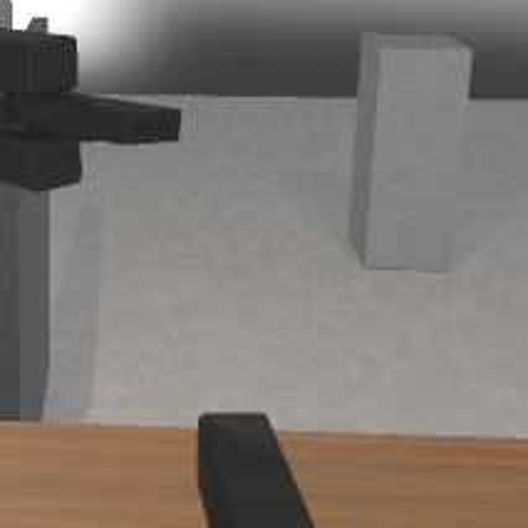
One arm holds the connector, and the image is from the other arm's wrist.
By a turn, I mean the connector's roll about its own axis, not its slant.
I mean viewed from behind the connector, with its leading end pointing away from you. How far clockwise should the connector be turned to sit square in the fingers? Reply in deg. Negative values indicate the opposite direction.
7
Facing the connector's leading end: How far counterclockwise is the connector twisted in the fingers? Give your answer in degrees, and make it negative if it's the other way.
-7
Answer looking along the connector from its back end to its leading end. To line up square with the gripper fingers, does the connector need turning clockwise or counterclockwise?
Clockwise
